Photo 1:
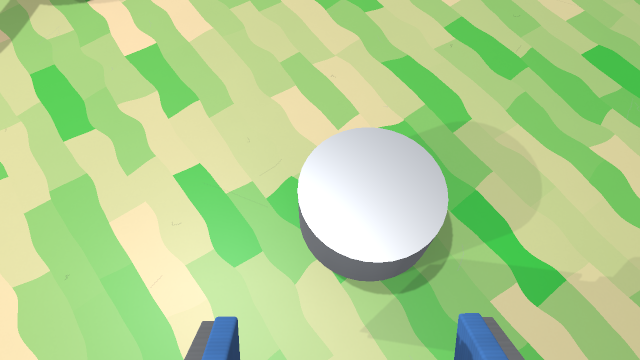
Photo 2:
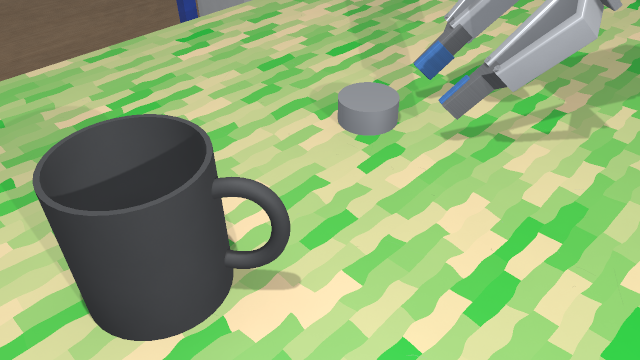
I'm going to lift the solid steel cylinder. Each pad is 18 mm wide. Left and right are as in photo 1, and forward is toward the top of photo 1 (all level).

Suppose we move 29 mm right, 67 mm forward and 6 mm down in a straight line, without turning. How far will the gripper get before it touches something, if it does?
About 46 mm
